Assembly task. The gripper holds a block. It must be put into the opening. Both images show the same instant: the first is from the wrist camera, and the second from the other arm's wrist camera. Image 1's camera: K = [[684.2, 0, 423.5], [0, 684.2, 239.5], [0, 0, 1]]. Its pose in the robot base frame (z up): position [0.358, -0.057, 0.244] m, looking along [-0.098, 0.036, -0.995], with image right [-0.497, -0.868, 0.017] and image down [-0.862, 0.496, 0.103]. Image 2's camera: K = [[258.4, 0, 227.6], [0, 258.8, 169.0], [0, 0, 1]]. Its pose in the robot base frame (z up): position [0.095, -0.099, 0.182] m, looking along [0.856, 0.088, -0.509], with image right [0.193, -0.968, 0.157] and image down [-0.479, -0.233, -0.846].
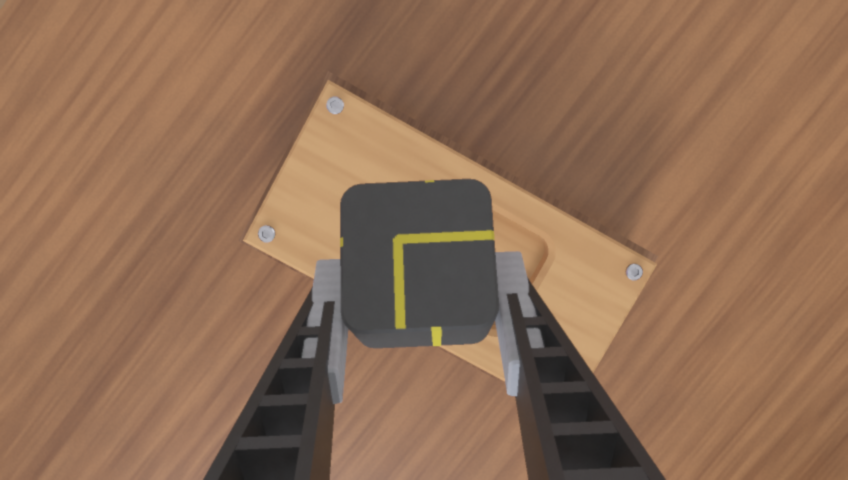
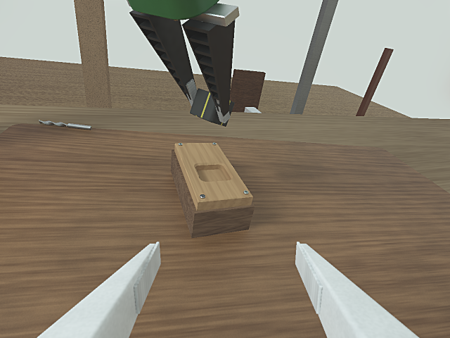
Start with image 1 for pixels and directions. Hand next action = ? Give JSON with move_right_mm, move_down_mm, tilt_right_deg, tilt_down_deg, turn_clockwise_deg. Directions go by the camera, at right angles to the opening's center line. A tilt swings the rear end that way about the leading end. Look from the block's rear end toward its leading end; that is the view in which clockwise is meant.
{"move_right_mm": 19.3, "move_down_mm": 3.7, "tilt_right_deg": 2, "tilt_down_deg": 21, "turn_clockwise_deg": 31}
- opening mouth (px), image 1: (483, 266)
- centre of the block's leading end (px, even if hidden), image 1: (421, 280)
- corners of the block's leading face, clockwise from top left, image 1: (357, 223), (480, 217), (488, 341), (359, 346)
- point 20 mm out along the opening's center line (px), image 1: (491, 276)
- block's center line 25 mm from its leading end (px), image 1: (417, 253)
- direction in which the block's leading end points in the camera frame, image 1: [0.02, 0.27, 0.96]
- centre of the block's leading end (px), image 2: (208, 120)
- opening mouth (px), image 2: (213, 171)
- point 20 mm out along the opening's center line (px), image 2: (215, 154)
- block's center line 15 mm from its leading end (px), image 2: (213, 105)
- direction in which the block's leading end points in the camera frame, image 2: [-0.35, 0.91, 0.20]
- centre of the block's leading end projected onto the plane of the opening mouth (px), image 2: (202, 162)
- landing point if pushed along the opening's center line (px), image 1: (418, 254)
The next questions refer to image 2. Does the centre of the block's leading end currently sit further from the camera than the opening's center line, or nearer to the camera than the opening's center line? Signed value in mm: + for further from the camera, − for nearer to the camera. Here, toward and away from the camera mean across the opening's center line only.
15.4
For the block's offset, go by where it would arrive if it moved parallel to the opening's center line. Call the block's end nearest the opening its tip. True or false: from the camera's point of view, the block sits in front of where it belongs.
False
